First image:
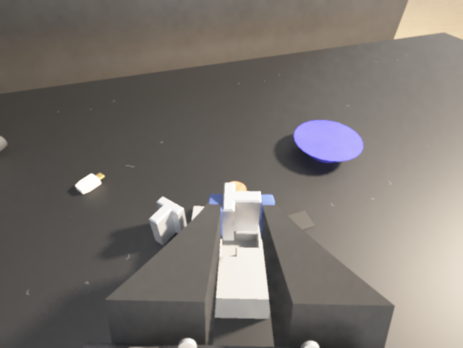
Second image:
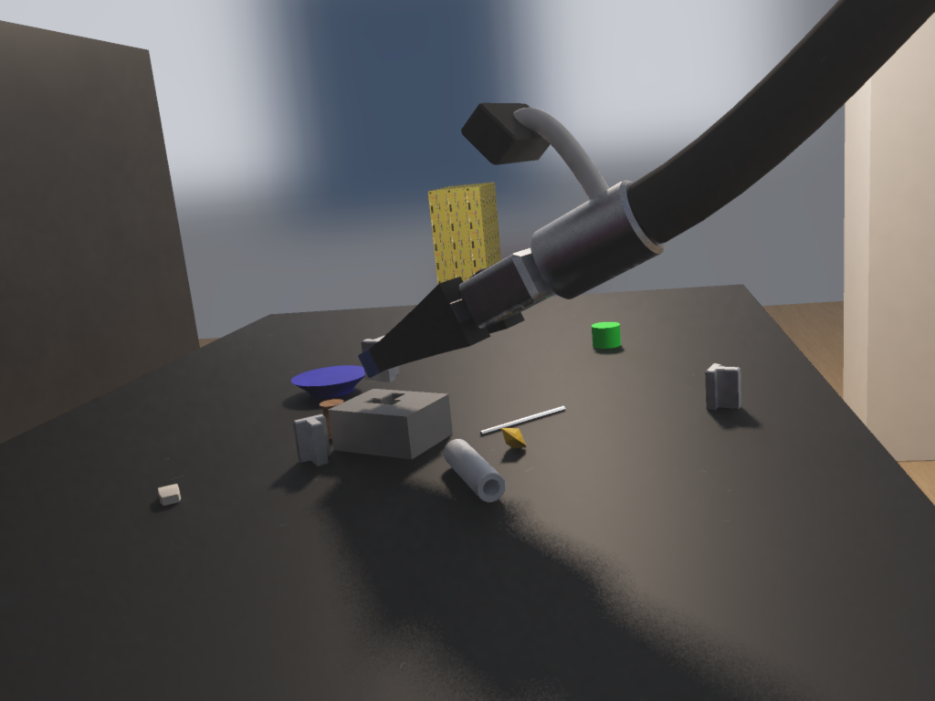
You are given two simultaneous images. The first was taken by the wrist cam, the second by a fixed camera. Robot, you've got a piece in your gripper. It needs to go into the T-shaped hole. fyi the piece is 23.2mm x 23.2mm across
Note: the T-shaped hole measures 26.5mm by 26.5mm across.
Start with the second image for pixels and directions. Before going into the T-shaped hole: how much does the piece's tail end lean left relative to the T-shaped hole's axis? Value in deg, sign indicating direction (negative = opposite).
0
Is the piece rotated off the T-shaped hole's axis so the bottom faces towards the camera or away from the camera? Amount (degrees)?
0°
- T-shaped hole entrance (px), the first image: [239, 239]
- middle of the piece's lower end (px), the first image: [240, 226]
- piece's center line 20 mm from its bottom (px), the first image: [241, 208]
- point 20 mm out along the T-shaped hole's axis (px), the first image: [240, 223]
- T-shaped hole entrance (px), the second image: [388, 398]
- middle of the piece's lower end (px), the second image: [386, 378]
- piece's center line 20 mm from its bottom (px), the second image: [383, 353]
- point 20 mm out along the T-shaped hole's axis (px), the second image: [385, 373]
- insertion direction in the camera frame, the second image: [0.10, 0.97, 0.22]
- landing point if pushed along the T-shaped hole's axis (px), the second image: [389, 398]
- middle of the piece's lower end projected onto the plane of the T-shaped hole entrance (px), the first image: [240, 240]
